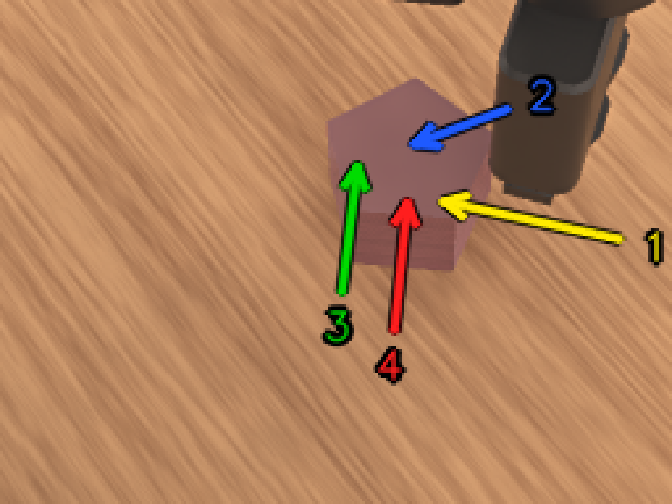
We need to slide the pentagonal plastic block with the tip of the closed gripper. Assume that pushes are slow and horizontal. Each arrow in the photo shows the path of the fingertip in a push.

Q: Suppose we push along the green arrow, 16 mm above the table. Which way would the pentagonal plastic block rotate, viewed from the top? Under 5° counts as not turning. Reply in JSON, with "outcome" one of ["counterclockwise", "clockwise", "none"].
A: {"outcome": "clockwise"}
